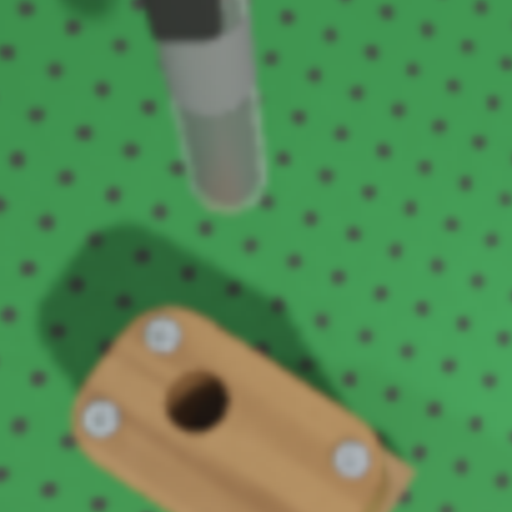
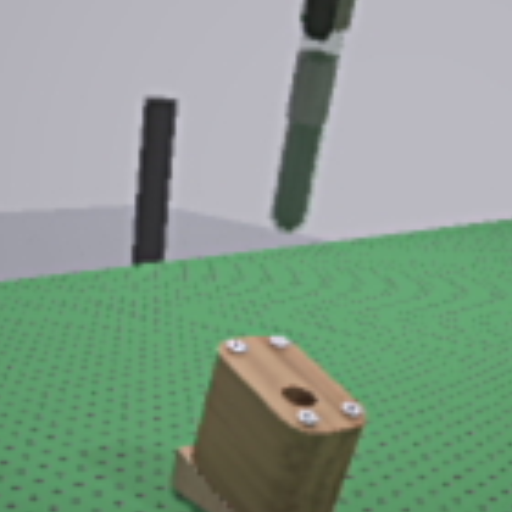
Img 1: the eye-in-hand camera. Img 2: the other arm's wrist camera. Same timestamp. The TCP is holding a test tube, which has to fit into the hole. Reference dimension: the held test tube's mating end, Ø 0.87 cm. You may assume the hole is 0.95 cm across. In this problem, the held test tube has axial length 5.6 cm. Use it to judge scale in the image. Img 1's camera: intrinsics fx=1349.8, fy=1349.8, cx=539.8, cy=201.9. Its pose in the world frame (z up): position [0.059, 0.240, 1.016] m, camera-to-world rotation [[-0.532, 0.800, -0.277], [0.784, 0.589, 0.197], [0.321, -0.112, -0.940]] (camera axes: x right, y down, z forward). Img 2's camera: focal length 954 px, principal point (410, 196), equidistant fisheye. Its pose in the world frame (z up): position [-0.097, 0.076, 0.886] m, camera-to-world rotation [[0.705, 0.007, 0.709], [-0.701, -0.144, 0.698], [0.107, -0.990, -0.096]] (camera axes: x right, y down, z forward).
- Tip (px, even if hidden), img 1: (230, 191)
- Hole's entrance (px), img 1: (197, 402)
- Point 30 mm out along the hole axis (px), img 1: (158, 369)
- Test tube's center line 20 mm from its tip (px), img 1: (216, 111)
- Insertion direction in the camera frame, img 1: [-0.08, 0.28, 0.96]
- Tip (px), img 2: (285, 230)
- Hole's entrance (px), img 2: (299, 396)
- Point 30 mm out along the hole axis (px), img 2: (331, 295)
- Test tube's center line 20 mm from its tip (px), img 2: (300, 149)
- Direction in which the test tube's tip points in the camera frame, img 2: [-0.21, 0.89, 0.41]
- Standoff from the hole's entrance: 48.6 mm
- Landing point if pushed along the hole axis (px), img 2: (235, 409)
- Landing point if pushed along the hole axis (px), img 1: (274, 282)
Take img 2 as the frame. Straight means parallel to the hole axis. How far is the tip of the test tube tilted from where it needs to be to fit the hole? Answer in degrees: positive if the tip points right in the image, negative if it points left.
+5°
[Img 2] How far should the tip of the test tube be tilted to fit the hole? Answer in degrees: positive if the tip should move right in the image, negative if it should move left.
-5°
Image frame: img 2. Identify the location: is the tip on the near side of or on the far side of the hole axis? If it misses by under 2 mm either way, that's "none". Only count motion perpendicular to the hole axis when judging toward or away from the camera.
Near side
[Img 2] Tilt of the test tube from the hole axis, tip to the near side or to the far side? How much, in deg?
Far side, 7°
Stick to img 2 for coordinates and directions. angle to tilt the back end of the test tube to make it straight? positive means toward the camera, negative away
-7°
